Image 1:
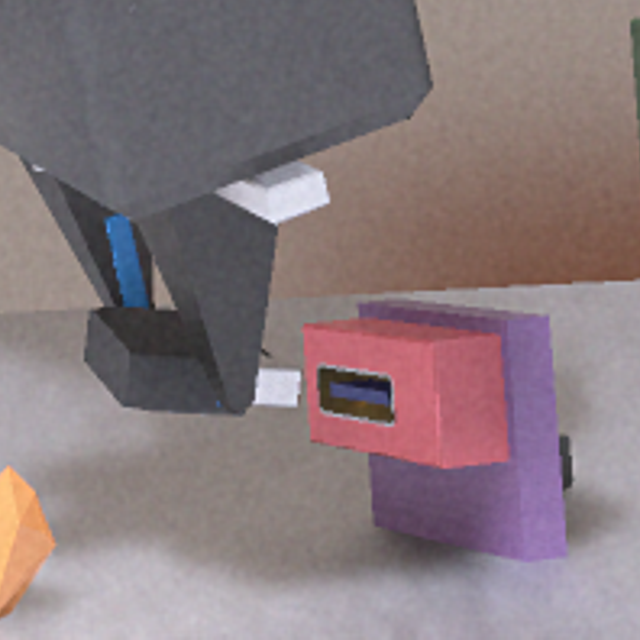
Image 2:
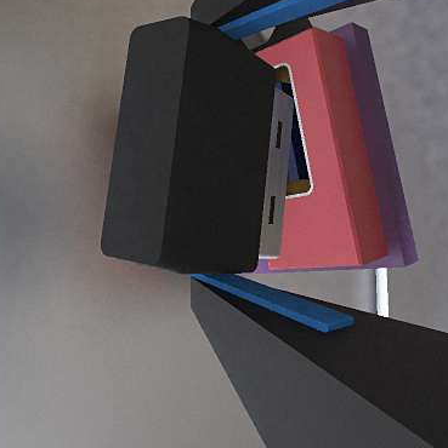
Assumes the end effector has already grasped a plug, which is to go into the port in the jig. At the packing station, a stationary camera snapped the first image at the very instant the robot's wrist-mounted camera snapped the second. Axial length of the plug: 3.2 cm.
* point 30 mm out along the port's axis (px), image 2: (189, 124)
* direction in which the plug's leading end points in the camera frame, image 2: [0.62, 0.18, 0.76]
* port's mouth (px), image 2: (283, 130)
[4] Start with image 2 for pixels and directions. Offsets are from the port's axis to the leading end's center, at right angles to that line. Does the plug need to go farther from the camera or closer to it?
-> Farther from the camera, by 10 mm.
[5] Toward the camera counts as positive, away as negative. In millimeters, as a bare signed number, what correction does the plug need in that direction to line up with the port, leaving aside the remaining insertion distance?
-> -10
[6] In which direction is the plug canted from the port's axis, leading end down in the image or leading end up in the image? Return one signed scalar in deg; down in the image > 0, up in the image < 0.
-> +11
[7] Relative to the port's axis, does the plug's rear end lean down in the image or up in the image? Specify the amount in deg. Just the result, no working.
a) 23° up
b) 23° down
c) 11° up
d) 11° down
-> c
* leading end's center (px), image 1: (277, 365)
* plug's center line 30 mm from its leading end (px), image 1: (114, 356)
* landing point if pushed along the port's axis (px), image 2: (325, 172)
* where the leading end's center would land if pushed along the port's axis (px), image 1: (380, 354)
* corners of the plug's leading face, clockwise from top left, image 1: (257, 323), (302, 367), (297, 409), (252, 364)
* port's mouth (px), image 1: (355, 394)
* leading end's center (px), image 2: (267, 175)
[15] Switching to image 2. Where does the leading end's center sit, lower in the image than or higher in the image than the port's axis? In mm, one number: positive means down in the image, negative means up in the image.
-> +9
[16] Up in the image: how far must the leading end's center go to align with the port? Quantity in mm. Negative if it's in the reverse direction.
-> +9
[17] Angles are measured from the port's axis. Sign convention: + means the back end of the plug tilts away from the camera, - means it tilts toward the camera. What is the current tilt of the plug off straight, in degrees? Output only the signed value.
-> -5
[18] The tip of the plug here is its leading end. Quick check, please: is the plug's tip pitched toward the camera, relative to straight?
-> No
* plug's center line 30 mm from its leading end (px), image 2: (152, 139)
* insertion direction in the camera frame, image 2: [0.70, 0.00, 0.71]
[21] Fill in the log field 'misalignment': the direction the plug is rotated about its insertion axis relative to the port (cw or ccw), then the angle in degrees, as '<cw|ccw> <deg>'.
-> cw 12
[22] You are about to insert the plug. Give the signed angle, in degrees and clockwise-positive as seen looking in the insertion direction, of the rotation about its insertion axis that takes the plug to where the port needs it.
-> -12°
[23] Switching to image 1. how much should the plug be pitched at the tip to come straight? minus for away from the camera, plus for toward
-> -8°
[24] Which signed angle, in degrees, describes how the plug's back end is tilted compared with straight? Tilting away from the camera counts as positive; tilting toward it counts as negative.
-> +8°
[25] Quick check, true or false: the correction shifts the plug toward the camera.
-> False
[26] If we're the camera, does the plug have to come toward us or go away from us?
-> away from us
